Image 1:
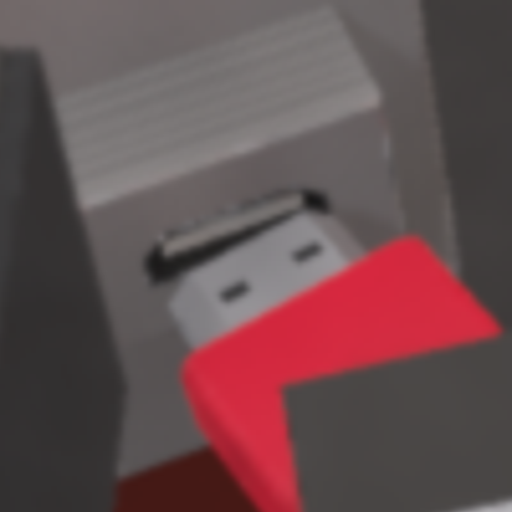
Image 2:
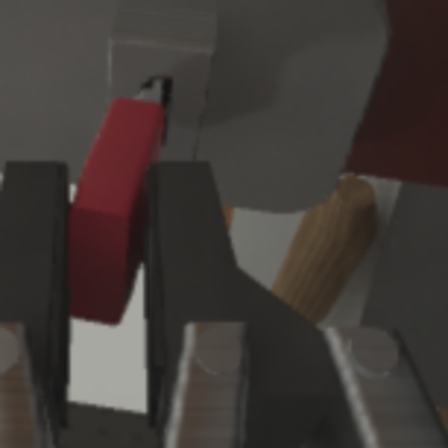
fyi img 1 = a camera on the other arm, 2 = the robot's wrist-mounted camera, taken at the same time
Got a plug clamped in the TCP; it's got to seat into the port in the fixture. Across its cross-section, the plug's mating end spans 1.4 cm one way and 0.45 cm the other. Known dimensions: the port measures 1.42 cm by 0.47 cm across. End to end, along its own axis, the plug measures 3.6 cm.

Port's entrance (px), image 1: x=236, y=231
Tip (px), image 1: x=252, y=261
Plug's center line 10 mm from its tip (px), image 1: x=313, y=337
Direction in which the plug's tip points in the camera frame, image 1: [-0.53, -0.48, 0.70]
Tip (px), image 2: x=145, y=126
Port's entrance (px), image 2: x=154, y=110
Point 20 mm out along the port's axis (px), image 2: x=141, y=194
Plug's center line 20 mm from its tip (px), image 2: x=121, y=196
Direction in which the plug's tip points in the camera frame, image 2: [0.21, -0.51, 0.84]
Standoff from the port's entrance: 4.4 mm
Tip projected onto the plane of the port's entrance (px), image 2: x=147, y=109
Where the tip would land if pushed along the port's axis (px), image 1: x=233, y=222
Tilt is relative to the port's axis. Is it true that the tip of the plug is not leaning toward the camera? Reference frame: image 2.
Yes
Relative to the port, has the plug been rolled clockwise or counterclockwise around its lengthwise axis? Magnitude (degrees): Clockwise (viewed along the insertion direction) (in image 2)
2.6° counterclockwise
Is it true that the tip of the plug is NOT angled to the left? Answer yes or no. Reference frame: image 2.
yes
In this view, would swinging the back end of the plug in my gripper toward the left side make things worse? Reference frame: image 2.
Yes
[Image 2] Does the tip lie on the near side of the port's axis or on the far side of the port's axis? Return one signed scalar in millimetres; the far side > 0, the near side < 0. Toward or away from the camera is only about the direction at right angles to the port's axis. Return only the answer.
0.1
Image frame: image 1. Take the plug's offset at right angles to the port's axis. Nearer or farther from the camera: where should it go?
farther
